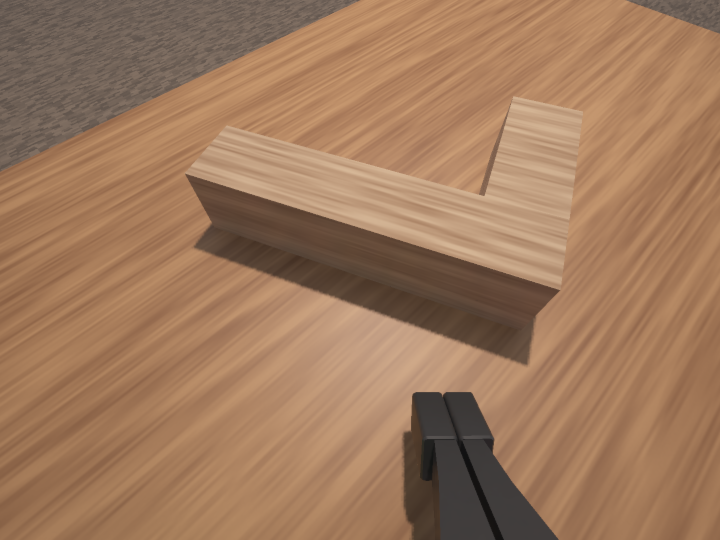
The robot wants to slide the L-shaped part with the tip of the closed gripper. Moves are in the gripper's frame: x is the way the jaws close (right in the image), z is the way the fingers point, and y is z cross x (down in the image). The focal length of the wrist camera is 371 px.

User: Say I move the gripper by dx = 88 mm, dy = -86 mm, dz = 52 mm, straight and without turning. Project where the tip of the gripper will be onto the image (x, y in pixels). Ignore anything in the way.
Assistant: [659, 124]

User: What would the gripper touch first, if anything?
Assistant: The L-shaped part

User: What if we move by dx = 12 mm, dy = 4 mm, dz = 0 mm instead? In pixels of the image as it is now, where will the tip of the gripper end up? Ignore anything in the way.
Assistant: [479, 420]
